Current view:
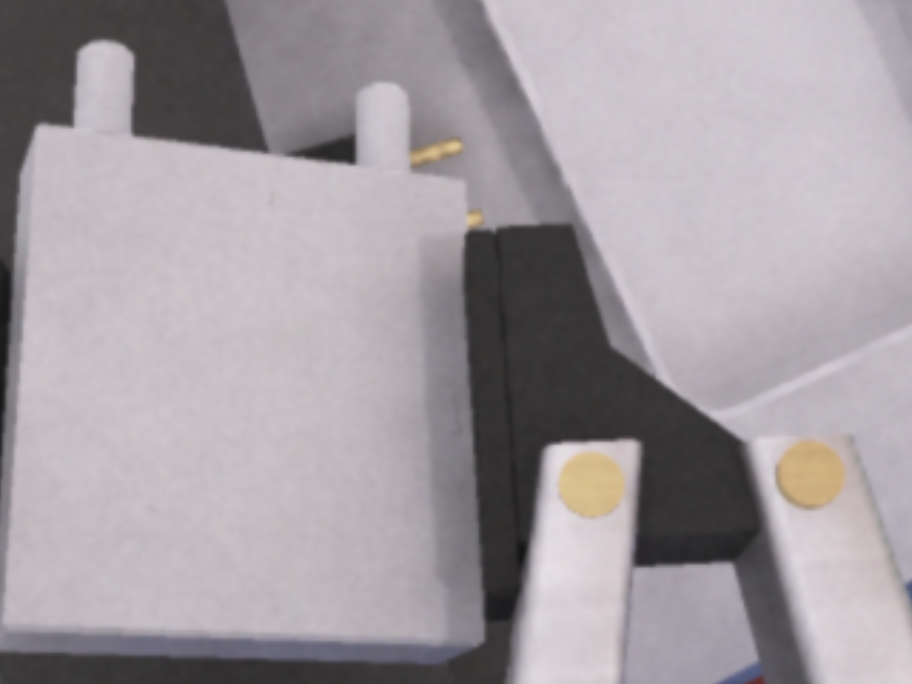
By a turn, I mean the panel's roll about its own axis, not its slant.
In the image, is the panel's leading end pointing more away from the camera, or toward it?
away
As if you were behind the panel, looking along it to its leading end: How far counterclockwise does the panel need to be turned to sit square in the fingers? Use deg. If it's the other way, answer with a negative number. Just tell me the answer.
+20
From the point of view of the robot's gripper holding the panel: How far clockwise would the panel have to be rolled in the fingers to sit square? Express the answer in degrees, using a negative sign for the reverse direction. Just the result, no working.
-20
